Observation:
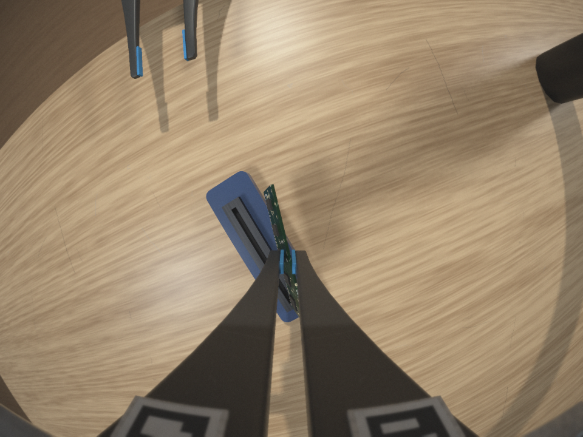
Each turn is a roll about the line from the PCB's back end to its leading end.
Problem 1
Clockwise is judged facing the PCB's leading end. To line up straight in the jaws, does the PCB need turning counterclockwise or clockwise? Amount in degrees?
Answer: 13.6° counterclockwise
